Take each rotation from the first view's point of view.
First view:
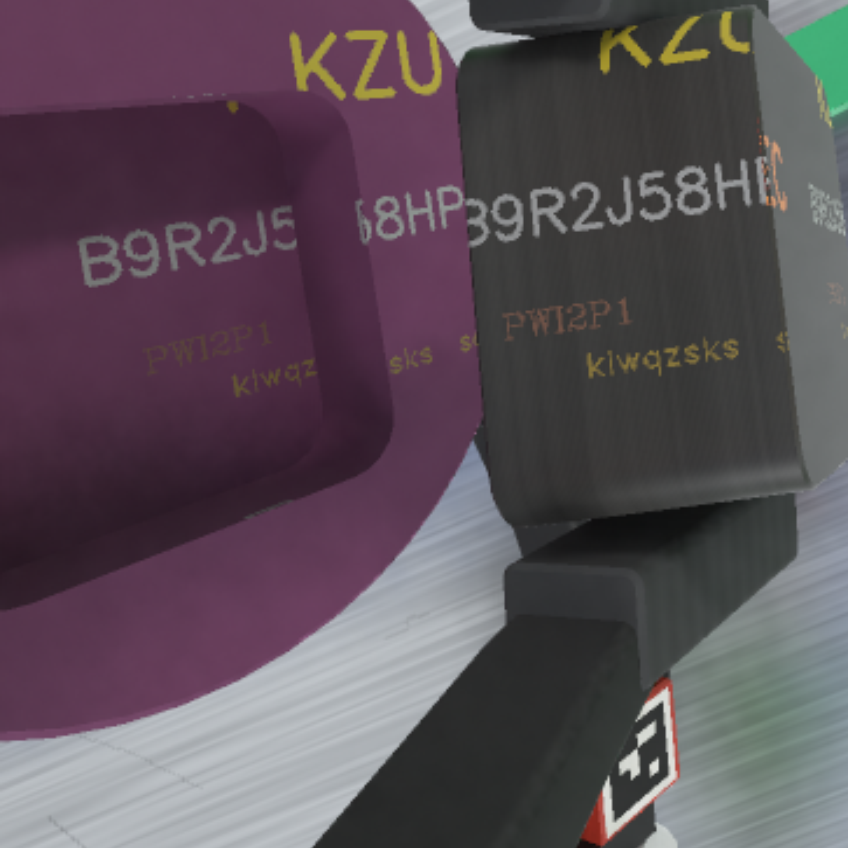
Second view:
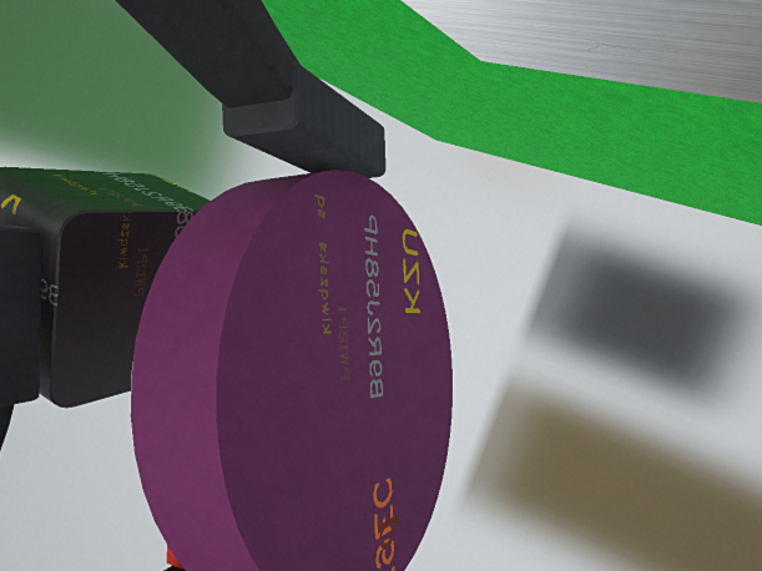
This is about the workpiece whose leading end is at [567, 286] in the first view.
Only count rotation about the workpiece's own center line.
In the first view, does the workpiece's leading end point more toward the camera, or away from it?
away

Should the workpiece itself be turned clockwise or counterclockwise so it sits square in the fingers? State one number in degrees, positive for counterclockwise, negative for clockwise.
8.0

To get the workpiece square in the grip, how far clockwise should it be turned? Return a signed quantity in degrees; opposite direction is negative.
-8.0
